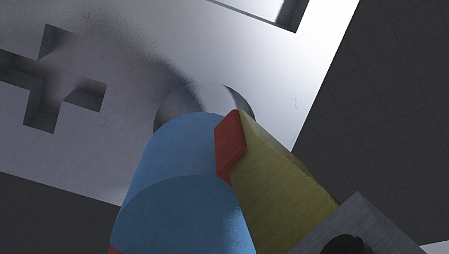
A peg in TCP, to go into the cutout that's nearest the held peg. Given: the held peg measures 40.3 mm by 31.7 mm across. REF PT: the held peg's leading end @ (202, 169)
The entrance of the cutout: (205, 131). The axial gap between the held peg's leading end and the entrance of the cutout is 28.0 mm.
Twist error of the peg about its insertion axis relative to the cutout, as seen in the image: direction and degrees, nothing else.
clockwise 22.9°
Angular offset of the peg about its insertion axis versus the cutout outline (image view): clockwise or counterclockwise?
clockwise
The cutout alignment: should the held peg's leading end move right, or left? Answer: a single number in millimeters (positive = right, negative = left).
+0.8
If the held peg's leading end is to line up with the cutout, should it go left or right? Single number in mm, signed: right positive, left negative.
+0.8
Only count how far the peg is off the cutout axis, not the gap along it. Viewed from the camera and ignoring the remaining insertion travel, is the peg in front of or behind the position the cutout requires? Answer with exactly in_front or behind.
behind
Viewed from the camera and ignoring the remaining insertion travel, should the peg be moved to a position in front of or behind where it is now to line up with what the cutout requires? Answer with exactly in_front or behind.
in_front
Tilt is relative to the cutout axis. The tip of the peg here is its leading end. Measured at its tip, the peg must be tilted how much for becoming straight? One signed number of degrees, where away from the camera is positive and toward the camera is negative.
-1.7°
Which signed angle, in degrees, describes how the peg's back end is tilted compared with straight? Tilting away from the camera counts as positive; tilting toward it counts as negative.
-1.7°
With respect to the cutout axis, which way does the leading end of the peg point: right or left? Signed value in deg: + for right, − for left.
+1.1
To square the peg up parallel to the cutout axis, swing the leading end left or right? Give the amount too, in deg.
1.1 degrees left
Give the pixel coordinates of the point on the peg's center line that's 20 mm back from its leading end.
(200, 197)
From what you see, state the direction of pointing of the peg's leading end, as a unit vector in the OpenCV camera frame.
[-0.02, -0.31, 0.95]
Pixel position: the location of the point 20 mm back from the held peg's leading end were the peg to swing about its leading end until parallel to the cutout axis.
(201, 199)
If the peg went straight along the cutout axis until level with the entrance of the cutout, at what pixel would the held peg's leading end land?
(202, 138)
